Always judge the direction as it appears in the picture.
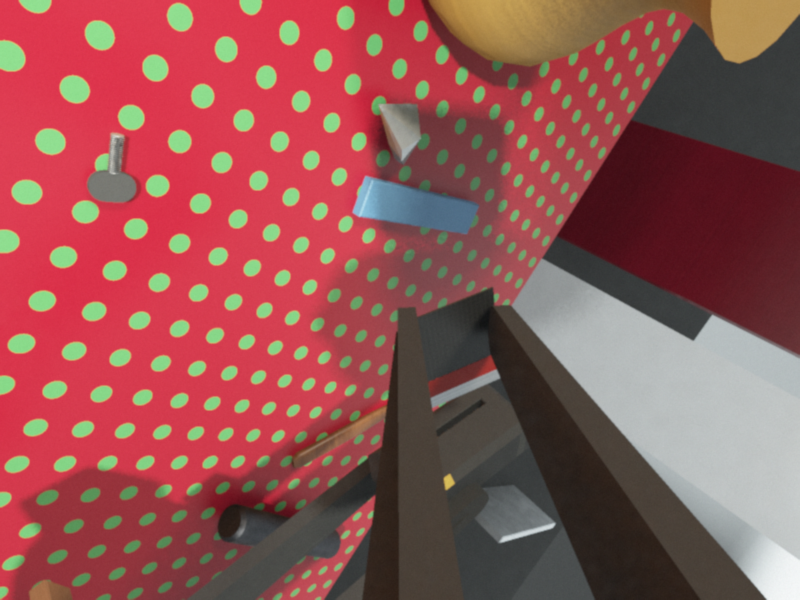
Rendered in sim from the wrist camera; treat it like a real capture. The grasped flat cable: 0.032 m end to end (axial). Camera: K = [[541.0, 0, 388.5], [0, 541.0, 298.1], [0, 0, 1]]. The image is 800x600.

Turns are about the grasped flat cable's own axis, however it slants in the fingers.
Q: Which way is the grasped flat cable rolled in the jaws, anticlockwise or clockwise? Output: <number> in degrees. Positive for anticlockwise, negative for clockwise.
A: 21
